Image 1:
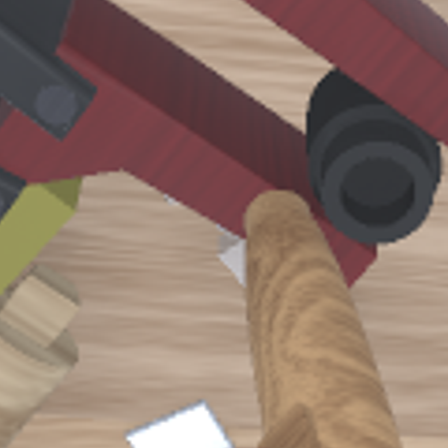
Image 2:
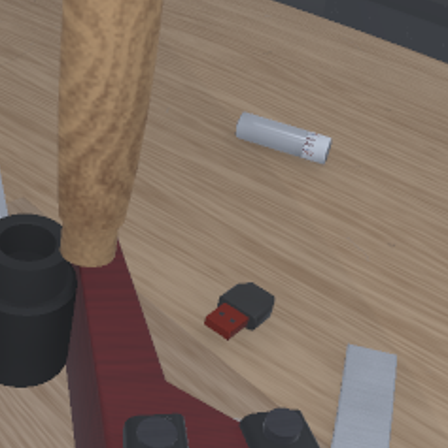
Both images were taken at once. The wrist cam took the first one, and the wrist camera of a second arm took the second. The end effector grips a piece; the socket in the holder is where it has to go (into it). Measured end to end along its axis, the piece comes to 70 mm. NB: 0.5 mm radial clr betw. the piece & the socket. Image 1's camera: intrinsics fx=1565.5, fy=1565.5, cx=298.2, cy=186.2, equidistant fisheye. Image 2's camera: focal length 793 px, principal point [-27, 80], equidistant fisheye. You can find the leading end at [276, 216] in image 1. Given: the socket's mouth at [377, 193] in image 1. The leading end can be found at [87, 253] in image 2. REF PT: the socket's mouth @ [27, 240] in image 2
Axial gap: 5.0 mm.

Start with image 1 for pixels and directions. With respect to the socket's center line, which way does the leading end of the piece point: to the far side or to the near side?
Near side
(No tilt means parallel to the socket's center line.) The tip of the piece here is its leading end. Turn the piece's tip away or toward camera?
away
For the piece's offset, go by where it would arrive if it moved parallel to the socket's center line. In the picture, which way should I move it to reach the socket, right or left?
right
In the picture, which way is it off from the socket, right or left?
left
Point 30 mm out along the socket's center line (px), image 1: [392, 327]
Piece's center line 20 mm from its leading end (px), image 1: [304, 331]
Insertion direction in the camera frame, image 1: [0.00, -0.41, 0.91]
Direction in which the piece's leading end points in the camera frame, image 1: [-0.15, -0.54, 0.83]
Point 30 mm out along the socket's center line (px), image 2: [39, 48]
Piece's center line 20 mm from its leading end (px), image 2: [103, 106]
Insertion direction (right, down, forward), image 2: [-0.01, 0.88, 0.48]
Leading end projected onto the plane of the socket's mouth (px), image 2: [83, 281]
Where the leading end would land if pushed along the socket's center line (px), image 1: [277, 197]
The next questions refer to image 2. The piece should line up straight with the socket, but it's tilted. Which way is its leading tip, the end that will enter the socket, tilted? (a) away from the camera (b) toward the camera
b
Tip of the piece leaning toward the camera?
Yes
